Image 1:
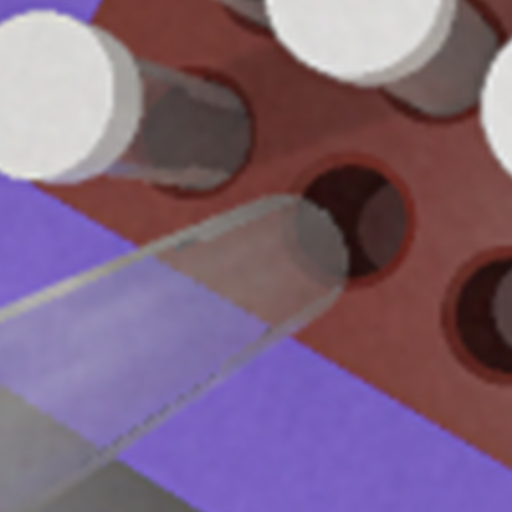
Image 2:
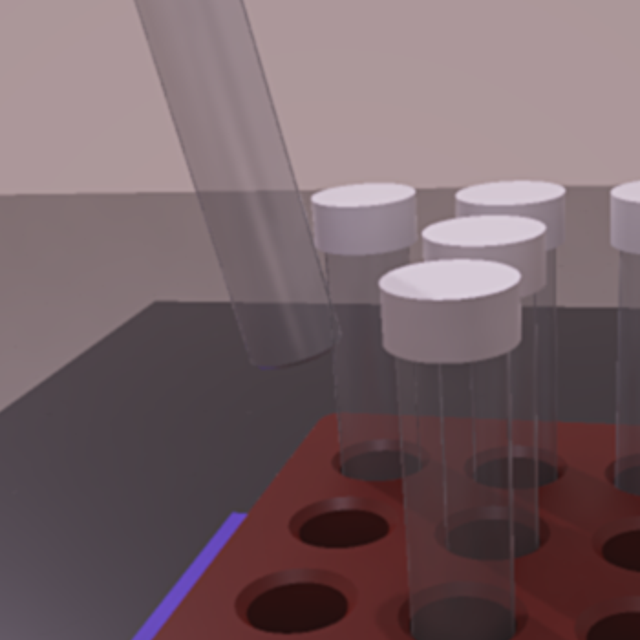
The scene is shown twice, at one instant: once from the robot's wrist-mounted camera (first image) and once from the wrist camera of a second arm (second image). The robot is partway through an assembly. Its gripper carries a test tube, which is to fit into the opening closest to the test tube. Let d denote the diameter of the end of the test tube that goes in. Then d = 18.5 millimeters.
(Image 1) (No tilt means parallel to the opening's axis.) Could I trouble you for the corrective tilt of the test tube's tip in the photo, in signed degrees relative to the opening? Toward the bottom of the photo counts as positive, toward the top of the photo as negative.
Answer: +11°
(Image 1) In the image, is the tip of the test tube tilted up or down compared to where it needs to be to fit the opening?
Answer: up
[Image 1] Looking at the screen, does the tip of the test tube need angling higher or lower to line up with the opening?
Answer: Lower
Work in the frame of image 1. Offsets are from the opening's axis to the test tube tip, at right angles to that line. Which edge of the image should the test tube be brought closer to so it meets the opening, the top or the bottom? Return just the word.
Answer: top
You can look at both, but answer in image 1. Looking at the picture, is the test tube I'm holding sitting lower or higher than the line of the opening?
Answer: lower
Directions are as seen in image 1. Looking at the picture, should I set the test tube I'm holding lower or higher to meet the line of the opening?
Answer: higher
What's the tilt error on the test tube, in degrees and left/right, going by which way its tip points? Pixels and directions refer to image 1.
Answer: 4° right
